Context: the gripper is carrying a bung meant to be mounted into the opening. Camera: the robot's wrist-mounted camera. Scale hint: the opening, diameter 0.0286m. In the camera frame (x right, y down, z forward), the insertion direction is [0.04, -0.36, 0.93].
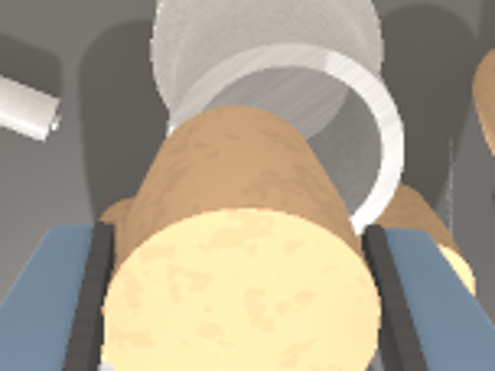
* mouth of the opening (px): [285, 158]
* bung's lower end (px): [234, 183]
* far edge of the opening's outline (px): [293, 241]
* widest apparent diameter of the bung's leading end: 166 px
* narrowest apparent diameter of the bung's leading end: 147 px
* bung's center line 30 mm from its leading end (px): [240, 307]
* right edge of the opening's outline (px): [382, 146]
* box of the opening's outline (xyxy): [188, 65, 382, 242]
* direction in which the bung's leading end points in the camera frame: [0.04, -0.36, 0.93]
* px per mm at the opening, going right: 6.9
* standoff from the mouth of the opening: 8.4 mm
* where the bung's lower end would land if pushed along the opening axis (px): [233, 156]
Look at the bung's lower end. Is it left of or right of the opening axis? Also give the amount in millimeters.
left, 7.6 mm
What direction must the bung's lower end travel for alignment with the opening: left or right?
right
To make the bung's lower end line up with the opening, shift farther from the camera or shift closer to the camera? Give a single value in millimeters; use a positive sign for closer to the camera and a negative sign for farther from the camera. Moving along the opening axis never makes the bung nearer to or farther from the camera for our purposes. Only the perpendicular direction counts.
-1.2
